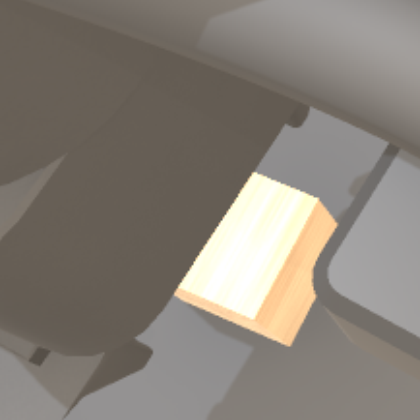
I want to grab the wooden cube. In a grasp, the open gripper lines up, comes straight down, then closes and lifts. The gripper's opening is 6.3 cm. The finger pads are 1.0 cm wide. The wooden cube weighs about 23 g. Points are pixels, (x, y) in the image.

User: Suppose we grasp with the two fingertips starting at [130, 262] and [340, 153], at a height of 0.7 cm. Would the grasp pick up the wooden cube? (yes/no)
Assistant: no
